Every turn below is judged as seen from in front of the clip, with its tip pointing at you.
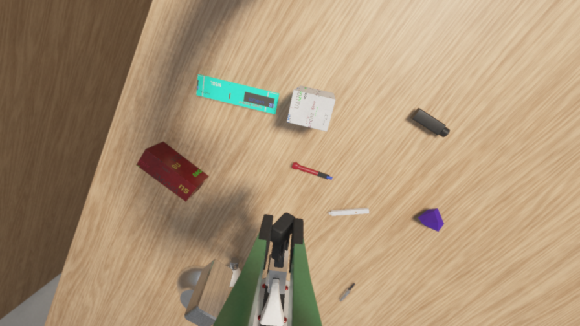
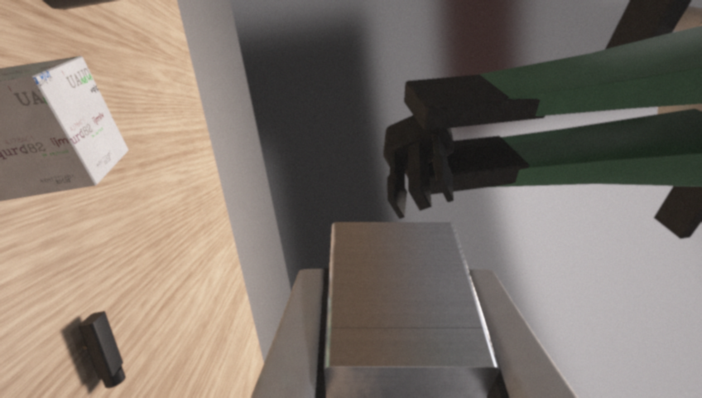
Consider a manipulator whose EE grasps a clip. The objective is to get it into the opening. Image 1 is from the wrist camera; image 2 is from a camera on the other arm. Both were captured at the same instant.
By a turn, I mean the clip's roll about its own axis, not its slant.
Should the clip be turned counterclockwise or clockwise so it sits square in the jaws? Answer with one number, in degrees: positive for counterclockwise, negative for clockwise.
-29
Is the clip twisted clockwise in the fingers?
no
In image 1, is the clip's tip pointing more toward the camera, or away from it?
away
